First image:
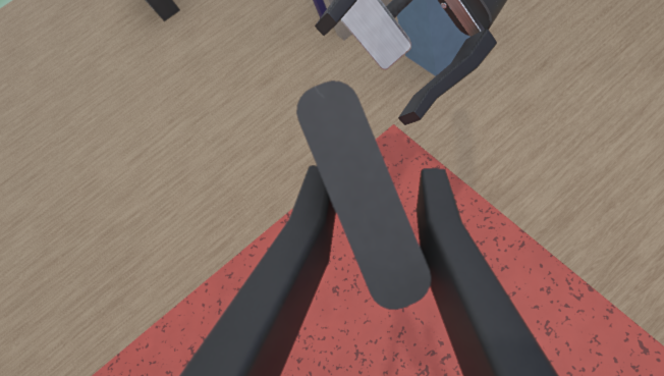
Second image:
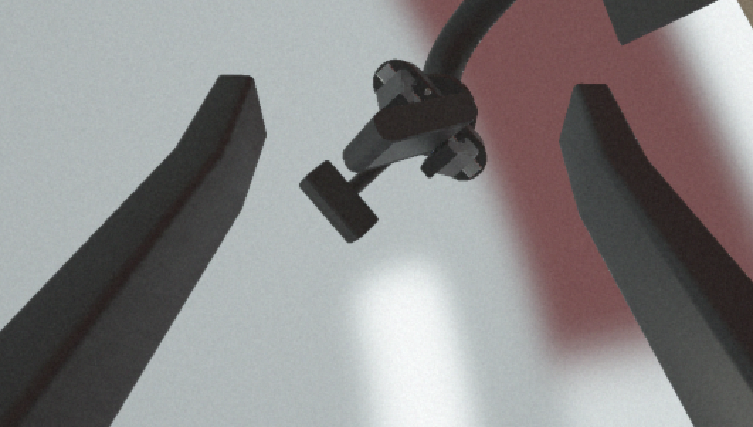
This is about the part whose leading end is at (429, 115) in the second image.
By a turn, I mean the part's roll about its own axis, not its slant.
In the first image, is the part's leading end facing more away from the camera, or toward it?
away
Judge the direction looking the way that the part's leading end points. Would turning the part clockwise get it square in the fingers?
yes
